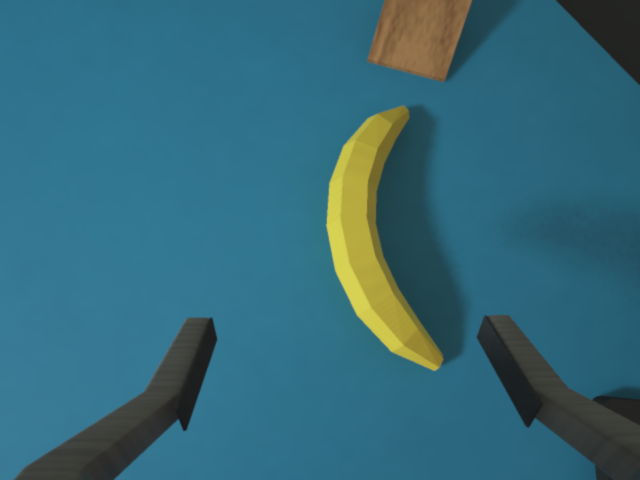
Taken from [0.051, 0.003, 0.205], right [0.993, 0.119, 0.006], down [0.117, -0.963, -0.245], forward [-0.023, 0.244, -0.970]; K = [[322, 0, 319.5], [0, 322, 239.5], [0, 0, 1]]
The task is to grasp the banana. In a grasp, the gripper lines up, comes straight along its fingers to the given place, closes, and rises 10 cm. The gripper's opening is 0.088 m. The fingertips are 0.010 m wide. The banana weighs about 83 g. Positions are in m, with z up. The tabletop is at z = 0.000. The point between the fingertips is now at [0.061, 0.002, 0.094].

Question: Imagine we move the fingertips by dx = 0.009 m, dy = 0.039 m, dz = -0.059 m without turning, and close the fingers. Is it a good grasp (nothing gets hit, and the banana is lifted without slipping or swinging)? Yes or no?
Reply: No

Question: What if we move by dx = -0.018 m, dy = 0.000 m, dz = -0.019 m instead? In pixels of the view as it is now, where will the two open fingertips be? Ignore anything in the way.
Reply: [185, 321] and [410, 320]

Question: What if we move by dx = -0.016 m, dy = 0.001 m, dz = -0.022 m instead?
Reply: [194, 321] and [414, 319]

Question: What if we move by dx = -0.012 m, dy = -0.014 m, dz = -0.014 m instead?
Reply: [186, 363] and [427, 361]
